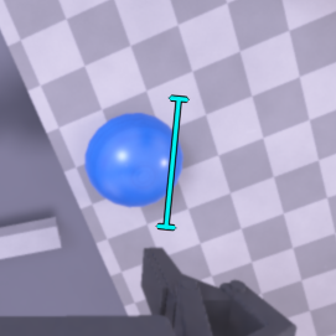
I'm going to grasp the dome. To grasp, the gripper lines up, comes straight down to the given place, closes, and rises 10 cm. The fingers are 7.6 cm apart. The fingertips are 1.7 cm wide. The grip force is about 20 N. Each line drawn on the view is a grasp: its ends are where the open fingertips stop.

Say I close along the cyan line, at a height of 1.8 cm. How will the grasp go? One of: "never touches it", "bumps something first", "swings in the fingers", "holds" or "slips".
slips
